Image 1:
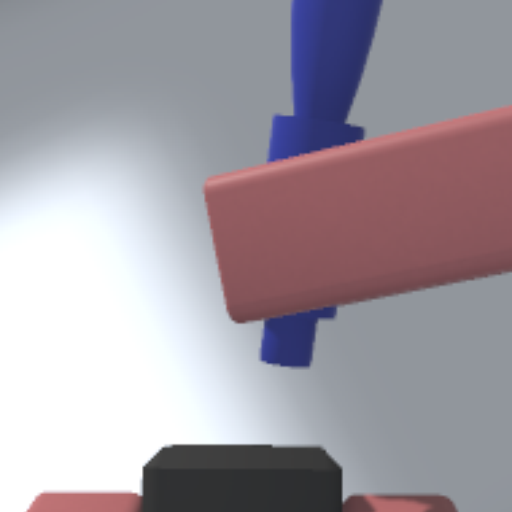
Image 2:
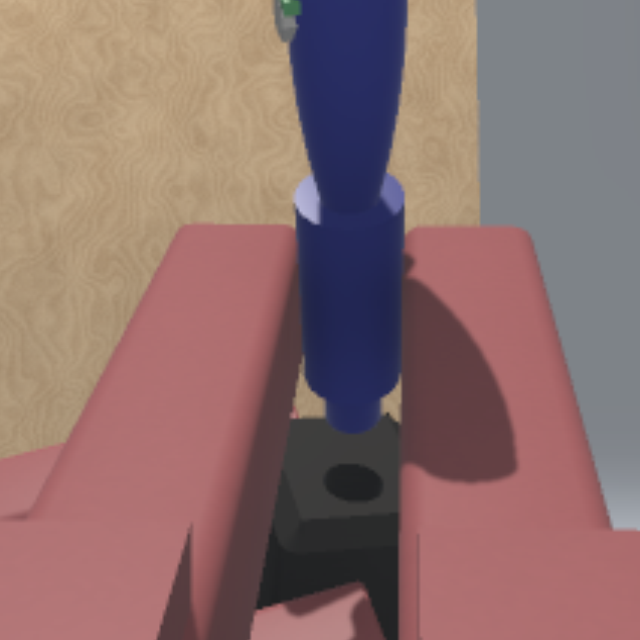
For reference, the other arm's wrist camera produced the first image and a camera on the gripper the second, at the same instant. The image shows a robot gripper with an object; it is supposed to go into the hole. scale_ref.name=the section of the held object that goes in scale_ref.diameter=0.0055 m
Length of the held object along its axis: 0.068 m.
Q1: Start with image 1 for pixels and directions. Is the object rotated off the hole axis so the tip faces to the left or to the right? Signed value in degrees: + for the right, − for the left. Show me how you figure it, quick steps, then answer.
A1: Tip at (284, 363)
30 mm back along its center line: (325, 77)
If it were straight, that would be at (287, 83)
The difference has a component of 37.0 px to the right
At about 9.49 px/mm, that's 37.0 / 9.49 = 3.9 mm
Its back end leans asin(3.9 / 30) = 7° that way, so its tip points to the left
So: -7
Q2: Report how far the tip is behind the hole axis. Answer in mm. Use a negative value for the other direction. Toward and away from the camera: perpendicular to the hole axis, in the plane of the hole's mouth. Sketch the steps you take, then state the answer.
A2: Image 1: tip at (284, 363), hole at (274, 446)
Image 2: tip at (353, 413), hole at (353, 482)
Let g be the gap along the axis, d the offset away from image 1's camera, and s the offset to the right in image 1
s ≈ 1.0 mm
In image 1 it looks 8.7 mm out along the axis: 1.0 g + 0.02 d = 8.7
In image 2 it looks -1.0 mm across the axis (right is positive): 0.93 d + 0.36 s = -1.0
Solving: g = 8.7 mm, d = -1.5 mm
So: -1.5
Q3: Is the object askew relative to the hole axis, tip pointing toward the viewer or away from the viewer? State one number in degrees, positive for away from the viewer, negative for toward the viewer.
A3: 10
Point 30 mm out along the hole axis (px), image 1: (277, 166)
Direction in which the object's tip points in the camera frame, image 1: [-0.14, 0.99, 0.08]
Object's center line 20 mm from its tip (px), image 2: (350, 245)
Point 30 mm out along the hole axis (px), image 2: (394, 208)
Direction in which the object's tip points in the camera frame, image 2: [0.01, 0.88, 0.47]
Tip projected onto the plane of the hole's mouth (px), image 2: (342, 490)
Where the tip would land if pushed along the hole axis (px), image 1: (284, 446)
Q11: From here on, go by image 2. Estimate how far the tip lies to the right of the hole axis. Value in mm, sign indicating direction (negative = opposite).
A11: -1.0
